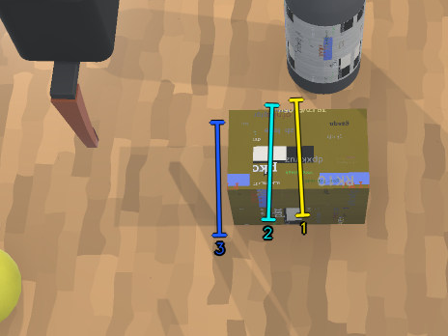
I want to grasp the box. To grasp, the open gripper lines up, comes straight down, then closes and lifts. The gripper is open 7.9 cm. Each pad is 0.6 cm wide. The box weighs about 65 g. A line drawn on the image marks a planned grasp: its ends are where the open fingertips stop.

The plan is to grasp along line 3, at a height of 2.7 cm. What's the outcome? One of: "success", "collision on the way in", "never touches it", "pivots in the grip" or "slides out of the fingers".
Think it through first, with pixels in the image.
Open fingertips: (217, 122) and (219, 235)
Way in: clear.
Between the pads: nothing. They close 0.4 cm to the side of it.
Answer: never touches it
